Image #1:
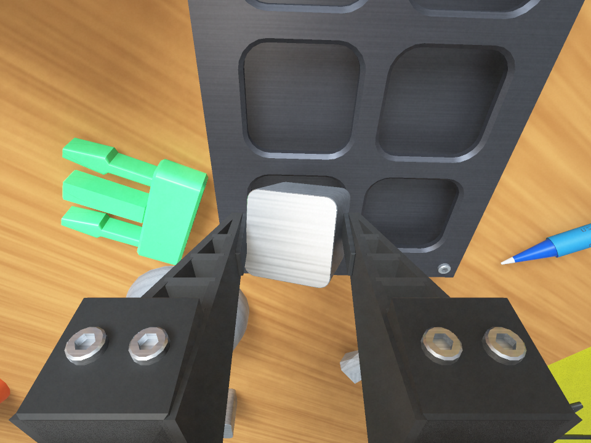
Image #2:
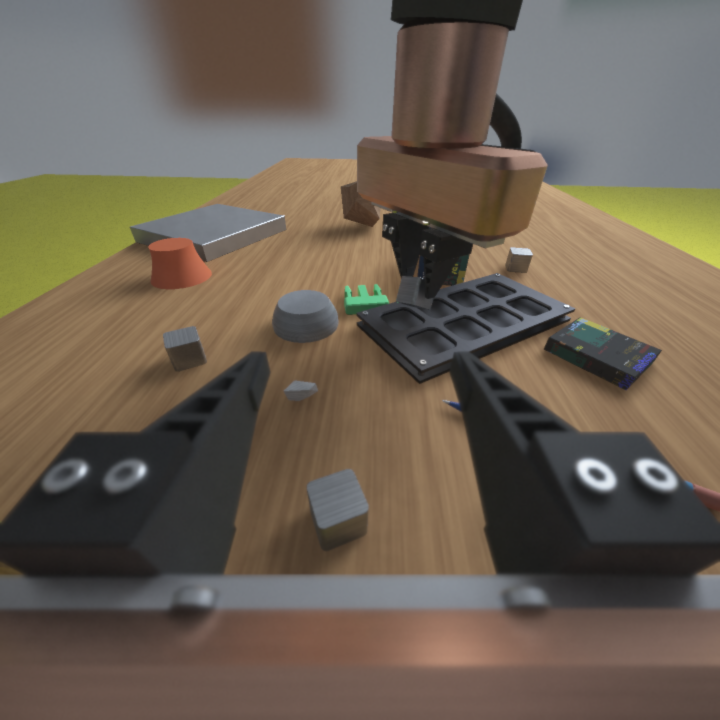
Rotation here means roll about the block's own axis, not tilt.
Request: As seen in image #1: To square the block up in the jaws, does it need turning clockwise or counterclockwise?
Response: Counterclockwise

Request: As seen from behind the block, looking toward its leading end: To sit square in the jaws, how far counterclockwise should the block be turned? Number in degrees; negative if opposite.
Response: +4

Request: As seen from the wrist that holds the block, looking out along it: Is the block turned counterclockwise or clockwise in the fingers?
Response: Clockwise
